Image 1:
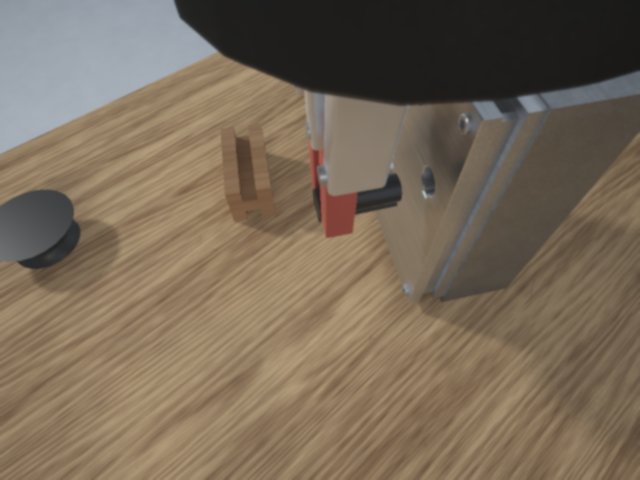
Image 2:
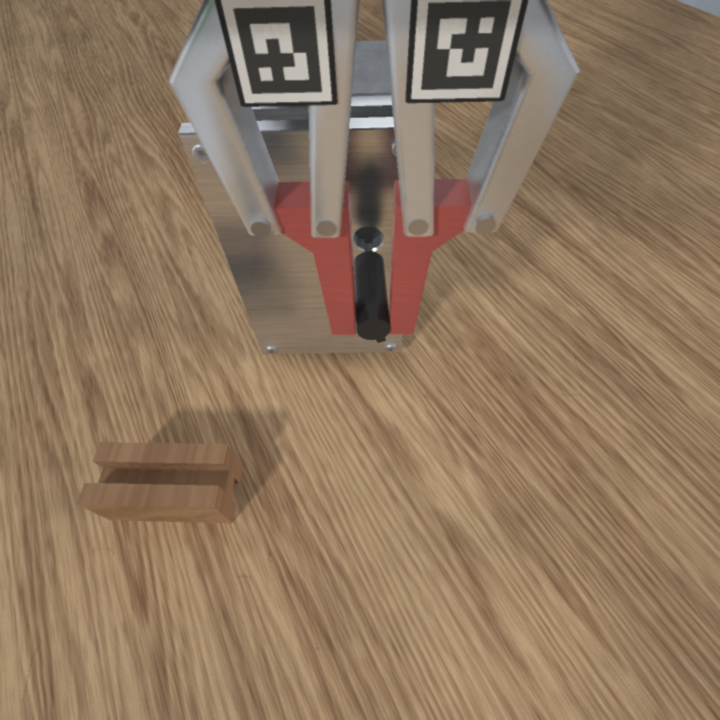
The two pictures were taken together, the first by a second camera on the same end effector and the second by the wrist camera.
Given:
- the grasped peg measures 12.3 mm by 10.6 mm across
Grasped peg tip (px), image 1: (396, 187)
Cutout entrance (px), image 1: (428, 181)
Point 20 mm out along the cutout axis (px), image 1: (374, 191)
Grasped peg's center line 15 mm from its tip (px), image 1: (356, 195)
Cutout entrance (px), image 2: (368, 239)
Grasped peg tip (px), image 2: (368, 262)
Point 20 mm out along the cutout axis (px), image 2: (369, 280)
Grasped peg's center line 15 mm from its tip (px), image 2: (371, 294)
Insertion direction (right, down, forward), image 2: [0.00, -0.84, 0.55]
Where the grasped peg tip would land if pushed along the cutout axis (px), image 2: (368, 239)
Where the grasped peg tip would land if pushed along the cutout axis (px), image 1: (428, 181)

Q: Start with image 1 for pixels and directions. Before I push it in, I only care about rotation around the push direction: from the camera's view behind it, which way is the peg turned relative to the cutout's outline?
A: Counterclockwise

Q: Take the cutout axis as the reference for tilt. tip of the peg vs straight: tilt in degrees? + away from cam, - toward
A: +2°

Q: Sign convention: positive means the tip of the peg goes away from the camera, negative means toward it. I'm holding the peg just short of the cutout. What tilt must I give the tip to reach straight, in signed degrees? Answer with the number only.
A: -2
